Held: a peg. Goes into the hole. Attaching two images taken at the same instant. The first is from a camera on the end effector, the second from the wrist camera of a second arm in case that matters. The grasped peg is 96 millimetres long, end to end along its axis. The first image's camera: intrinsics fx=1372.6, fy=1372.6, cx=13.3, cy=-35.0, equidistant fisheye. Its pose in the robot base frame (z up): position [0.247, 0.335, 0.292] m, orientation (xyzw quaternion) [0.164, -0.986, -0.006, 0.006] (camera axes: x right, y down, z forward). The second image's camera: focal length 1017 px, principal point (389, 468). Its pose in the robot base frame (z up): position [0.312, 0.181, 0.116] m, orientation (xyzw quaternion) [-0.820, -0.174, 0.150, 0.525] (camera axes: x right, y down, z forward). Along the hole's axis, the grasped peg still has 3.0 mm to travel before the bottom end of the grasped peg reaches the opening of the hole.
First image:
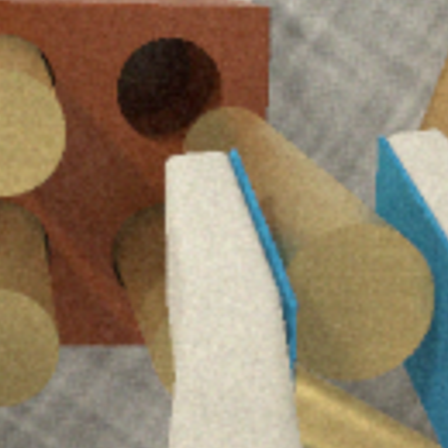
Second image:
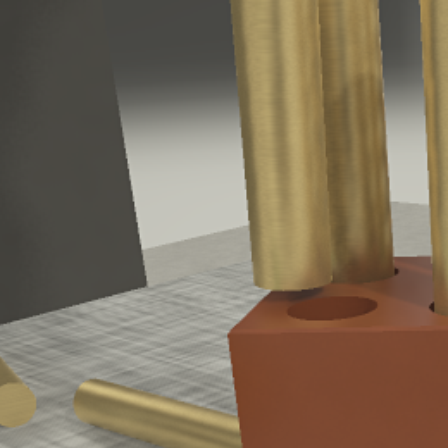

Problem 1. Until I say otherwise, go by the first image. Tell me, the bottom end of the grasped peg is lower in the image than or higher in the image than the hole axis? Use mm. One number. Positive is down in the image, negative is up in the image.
+10.5

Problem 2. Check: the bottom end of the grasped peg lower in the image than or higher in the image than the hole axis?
Lower

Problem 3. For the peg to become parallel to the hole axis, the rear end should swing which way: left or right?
Right

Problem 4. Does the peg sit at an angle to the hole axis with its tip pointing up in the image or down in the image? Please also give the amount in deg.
0°
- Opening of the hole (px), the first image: (169, 90)
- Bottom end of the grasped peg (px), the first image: (229, 154)
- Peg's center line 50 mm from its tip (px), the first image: (279, 212)
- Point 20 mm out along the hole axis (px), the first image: (185, 104)
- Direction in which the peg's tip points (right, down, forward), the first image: [0.03, -0.02, 1.00]
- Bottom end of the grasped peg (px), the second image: (293, 281)
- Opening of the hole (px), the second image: (332, 307)
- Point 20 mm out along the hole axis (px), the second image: (322, 203)
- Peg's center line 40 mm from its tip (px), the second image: (279, 70)
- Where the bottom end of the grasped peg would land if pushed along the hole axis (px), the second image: (294, 295)
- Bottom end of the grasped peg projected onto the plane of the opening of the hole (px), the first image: (226, 151)

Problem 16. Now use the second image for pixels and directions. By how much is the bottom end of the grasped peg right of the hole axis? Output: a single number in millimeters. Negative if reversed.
-7.2

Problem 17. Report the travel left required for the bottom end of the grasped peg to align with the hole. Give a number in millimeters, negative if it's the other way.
-7.2
